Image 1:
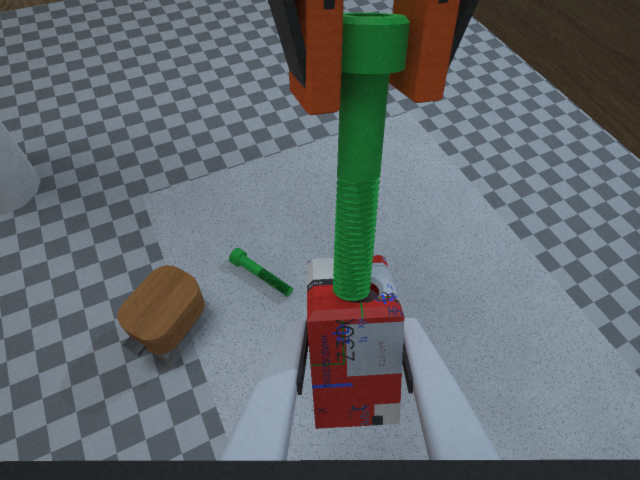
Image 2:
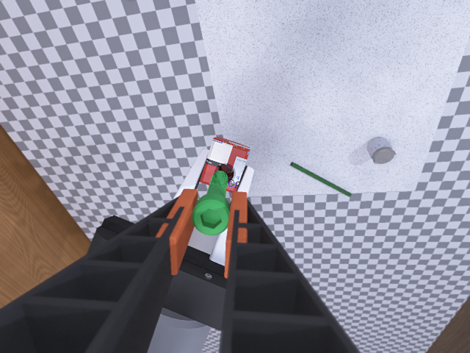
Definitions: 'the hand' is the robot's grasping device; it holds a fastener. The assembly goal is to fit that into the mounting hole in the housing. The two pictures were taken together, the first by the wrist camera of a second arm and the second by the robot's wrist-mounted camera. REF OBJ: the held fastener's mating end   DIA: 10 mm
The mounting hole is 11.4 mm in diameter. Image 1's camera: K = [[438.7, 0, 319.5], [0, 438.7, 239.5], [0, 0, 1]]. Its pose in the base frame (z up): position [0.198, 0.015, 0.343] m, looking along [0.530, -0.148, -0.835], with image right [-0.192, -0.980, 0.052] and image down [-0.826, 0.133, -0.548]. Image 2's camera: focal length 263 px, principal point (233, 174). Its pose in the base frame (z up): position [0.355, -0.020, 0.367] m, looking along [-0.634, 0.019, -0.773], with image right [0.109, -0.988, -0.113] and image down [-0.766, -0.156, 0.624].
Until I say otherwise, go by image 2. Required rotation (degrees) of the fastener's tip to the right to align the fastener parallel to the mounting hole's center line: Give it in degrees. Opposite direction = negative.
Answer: 2
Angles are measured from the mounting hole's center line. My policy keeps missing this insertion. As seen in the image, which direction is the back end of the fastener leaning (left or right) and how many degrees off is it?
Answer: Right, 2 degrees
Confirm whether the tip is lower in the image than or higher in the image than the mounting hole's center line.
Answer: Lower
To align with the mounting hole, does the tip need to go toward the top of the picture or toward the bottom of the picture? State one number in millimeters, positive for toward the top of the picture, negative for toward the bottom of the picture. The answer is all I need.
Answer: 3
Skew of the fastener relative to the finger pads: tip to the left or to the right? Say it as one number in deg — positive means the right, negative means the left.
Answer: -2
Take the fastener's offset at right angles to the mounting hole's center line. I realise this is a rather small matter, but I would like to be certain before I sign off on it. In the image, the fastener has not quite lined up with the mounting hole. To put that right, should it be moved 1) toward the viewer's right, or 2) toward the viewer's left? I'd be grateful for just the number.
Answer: 1
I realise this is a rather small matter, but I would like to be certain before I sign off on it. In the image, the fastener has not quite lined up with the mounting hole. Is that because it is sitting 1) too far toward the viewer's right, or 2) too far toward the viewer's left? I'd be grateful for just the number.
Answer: 2
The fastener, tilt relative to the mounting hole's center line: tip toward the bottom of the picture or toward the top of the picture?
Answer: Up
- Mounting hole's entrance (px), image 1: (358, 288)
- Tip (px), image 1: (351, 290)
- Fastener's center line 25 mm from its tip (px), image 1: (356, 204)
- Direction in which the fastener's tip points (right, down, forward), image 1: [-0.01, 0.86, 0.51]
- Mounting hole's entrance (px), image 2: (225, 173)
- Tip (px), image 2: (219, 177)
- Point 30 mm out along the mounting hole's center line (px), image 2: (220, 182)
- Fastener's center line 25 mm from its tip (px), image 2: (217, 189)
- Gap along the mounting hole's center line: 2 mm
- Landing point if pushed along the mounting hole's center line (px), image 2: (220, 177)
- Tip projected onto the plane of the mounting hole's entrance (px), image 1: (351, 295)
